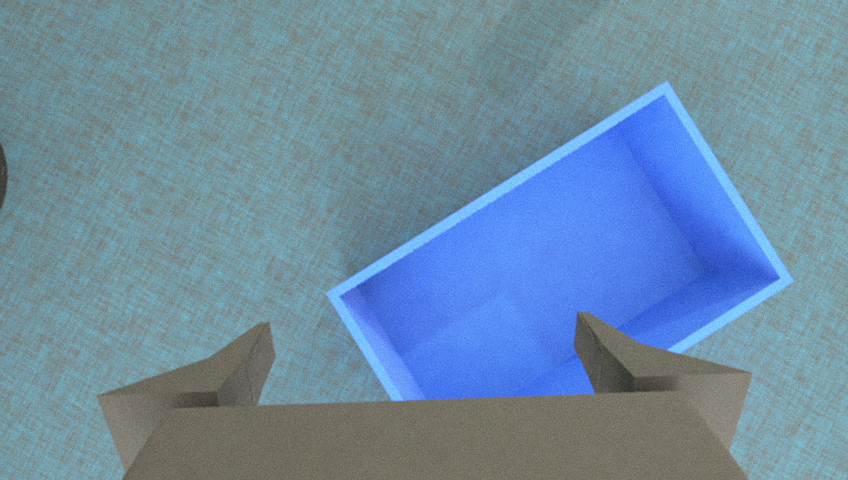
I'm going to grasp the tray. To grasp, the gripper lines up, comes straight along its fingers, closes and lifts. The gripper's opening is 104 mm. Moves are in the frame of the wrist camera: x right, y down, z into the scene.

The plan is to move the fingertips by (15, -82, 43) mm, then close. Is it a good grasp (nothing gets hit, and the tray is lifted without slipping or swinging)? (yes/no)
no

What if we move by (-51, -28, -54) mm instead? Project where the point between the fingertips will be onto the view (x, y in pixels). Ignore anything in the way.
(206, 258)

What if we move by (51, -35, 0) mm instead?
(573, 233)
